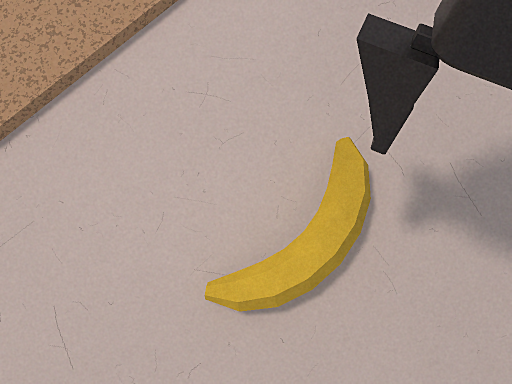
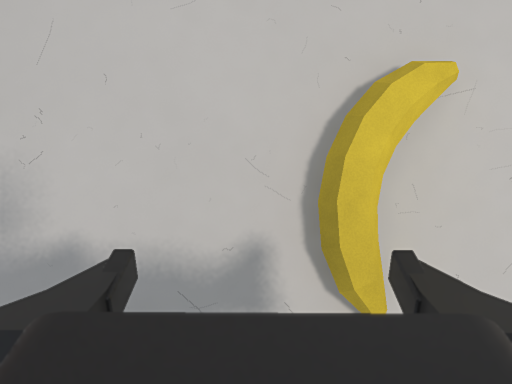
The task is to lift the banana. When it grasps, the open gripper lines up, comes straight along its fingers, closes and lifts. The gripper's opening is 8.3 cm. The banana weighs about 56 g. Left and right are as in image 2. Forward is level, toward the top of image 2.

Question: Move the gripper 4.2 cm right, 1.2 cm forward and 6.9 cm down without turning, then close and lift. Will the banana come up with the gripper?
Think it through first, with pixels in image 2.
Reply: Open fingertips: (262, 229) and (434, 229)
Their height above the table: 0.9 cm
Way in: clear.
The fingers overlap it by 1.9 cm from their tips.
Width at the pads: 2.7 cm
Once gripped, the pads press on it about 5° from head-on.
Weight: about 56 g
Center of mass: (370, 171)
The pads can hold that.
Answer: Yes
